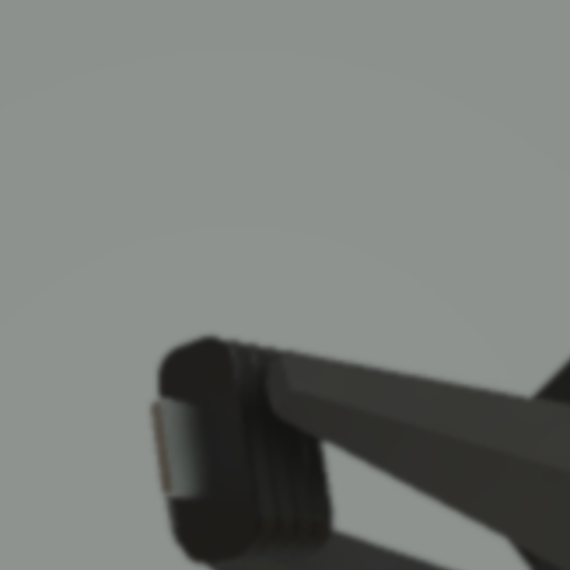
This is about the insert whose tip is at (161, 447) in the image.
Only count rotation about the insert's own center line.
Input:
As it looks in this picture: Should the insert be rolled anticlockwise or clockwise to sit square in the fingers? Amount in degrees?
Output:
29.8 degrees anticlockwise
